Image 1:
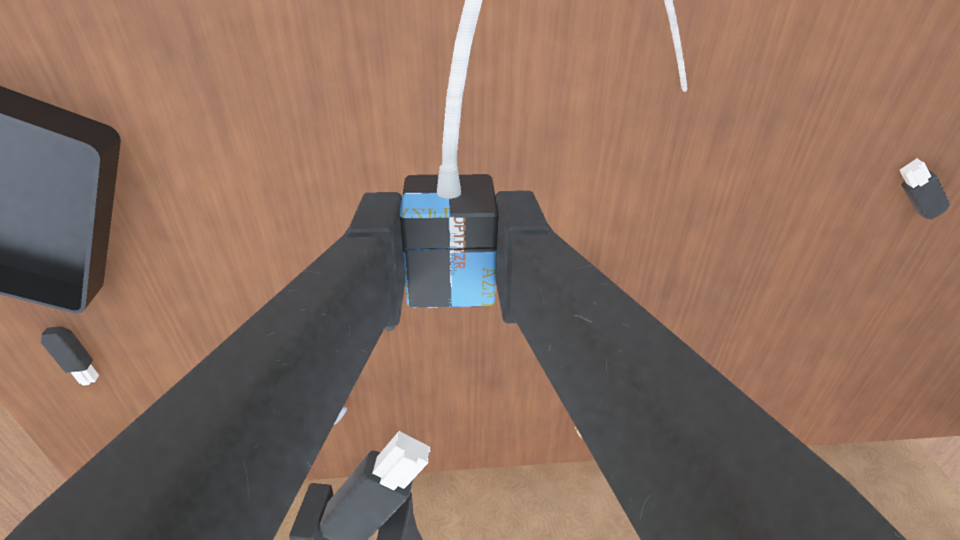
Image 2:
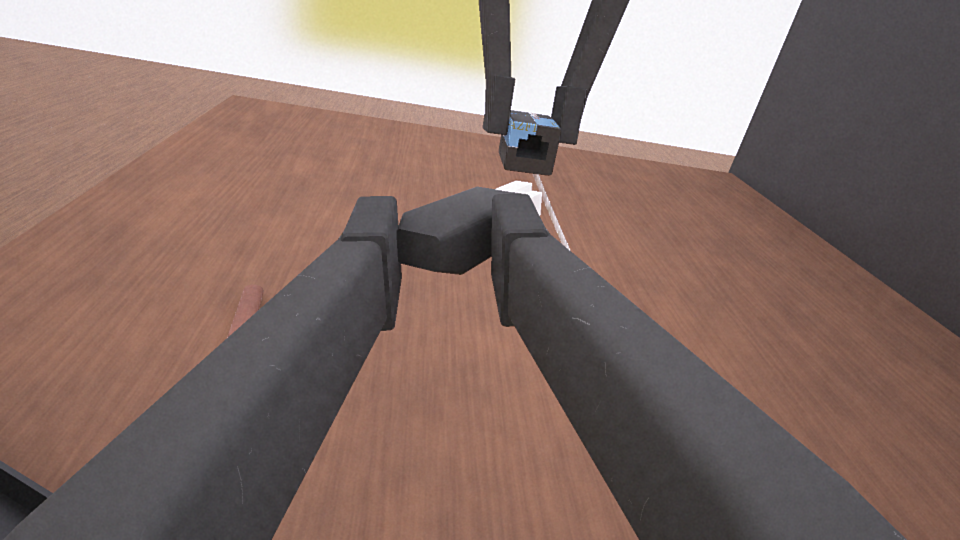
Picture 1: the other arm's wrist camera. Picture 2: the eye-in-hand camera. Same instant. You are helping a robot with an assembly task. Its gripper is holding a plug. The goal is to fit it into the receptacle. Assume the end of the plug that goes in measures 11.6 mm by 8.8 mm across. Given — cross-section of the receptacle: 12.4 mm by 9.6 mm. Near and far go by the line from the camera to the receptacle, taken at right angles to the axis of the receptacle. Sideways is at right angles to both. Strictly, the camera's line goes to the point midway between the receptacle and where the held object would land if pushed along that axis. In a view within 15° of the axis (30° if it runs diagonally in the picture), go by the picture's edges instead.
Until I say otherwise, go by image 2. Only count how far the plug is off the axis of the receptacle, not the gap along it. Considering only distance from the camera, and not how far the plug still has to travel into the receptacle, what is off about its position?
It is too close to the camera

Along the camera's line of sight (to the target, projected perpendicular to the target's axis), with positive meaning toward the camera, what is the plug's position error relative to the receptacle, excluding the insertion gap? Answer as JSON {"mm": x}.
{"mm": 7.6}

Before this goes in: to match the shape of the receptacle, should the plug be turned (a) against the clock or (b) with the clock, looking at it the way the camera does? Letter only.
b

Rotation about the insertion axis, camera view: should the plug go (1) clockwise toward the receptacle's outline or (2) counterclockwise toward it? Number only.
1

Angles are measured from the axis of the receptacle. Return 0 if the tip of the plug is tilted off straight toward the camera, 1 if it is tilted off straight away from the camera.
1

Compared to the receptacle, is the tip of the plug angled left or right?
Right.

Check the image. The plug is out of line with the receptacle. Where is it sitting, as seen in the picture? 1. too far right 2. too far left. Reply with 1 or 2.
2

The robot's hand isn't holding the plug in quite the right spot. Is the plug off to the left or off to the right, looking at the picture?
It's off to the left.
